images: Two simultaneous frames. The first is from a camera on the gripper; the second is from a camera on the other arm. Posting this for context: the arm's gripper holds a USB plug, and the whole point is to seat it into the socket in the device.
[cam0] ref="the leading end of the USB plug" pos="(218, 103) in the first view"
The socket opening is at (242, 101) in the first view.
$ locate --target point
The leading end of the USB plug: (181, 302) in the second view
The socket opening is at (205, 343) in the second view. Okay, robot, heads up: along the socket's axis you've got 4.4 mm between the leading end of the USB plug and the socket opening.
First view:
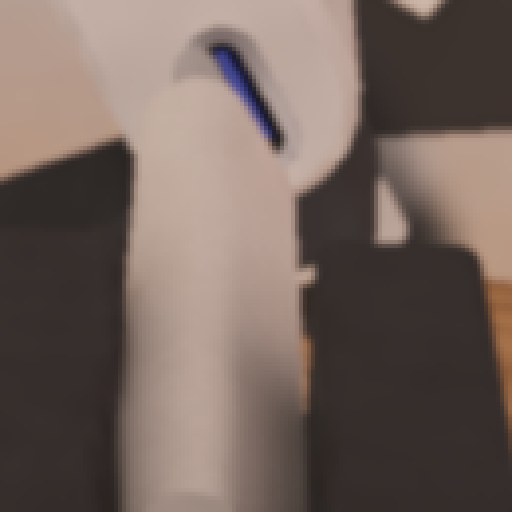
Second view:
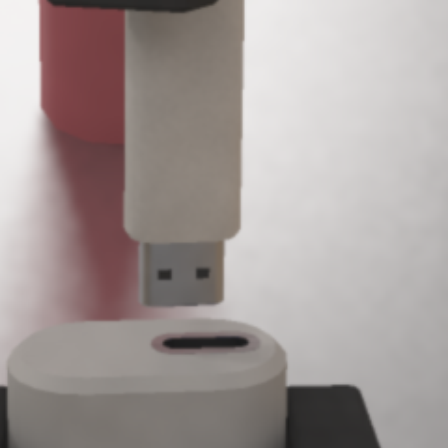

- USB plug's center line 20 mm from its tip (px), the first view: (215, 274)
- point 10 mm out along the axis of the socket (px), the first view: (241, 177)
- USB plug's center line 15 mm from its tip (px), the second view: (183, 151)
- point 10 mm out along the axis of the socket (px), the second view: (206, 245)
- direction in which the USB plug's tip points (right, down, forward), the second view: [-0.01, 0.99, 0.14]
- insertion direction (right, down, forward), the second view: [0.00, 0.99, 0.15]
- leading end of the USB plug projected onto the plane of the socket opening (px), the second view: (181, 345)
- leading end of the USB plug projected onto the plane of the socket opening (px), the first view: (219, 71)
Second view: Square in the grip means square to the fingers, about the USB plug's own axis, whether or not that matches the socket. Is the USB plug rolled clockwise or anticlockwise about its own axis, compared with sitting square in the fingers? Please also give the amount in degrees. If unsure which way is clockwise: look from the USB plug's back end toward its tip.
31.7 degrees anticlockwise
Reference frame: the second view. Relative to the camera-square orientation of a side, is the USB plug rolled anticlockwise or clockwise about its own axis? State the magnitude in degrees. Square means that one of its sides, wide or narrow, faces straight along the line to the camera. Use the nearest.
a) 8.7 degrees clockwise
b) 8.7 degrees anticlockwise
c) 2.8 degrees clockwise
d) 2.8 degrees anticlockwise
b
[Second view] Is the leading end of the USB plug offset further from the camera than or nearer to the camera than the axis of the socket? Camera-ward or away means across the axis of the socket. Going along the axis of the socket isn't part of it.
nearer
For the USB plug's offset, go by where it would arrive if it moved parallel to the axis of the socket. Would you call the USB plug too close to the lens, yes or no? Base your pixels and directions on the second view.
Yes
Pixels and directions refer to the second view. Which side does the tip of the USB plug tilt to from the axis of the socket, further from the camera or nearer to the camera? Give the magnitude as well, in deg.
0.5 degrees nearer
